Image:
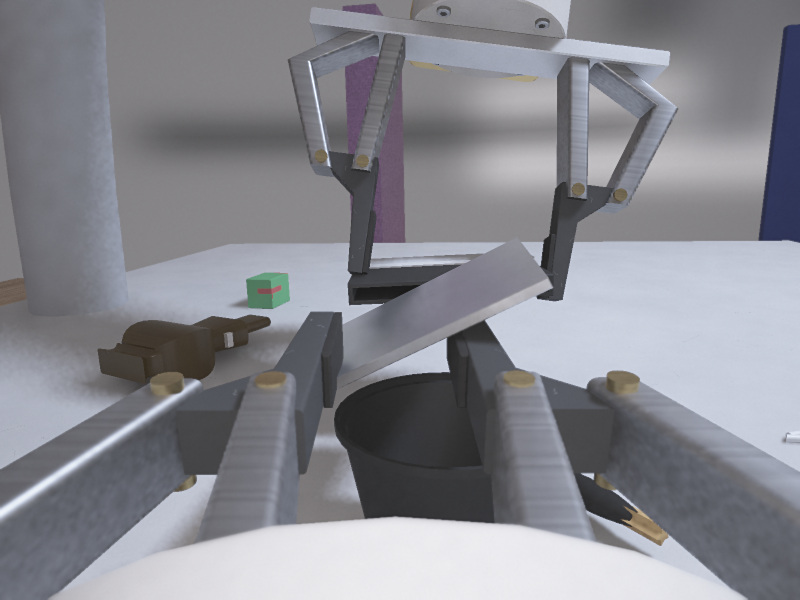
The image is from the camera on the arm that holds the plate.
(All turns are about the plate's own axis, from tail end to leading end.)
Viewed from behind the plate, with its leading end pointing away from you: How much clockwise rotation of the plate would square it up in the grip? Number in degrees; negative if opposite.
+28

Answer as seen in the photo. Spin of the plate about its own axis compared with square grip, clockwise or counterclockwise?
counterclockwise

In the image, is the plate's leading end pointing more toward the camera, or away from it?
away

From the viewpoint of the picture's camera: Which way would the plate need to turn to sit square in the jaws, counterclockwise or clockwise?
clockwise

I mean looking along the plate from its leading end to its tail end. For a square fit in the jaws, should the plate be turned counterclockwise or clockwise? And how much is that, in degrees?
counterclockwise, 28°
